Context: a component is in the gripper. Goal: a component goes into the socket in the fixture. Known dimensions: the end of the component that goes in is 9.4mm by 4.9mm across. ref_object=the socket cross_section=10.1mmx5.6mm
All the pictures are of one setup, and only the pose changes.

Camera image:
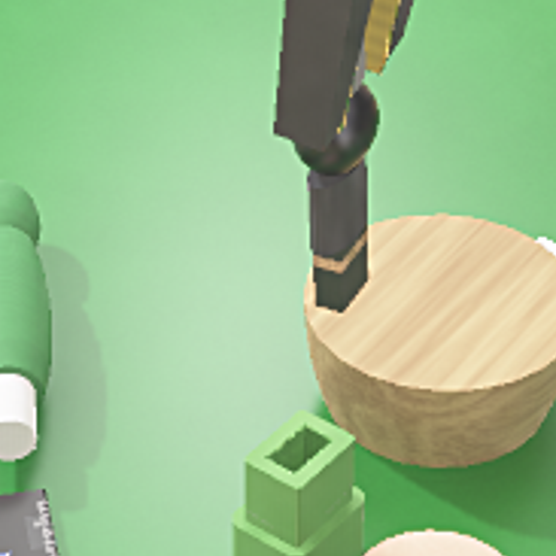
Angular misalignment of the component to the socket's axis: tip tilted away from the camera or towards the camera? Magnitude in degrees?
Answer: towards, 2°
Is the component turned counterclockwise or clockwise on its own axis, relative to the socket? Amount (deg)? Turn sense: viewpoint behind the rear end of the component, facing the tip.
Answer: counterclockwise, 11°
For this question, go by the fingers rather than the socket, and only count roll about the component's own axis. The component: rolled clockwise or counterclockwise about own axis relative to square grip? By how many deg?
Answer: clockwise, 5°
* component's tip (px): (341, 294)

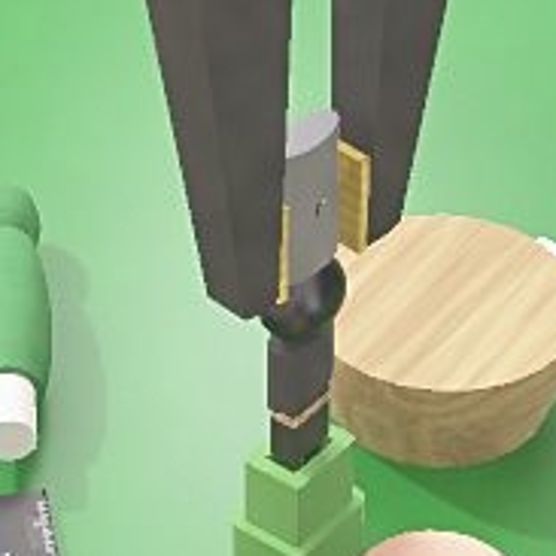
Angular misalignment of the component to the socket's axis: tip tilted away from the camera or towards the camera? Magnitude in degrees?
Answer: 0°
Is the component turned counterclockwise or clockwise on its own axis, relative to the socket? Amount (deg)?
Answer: 0°
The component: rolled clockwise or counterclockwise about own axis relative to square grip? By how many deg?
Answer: counterclockwise, 7°
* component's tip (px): (299, 444)
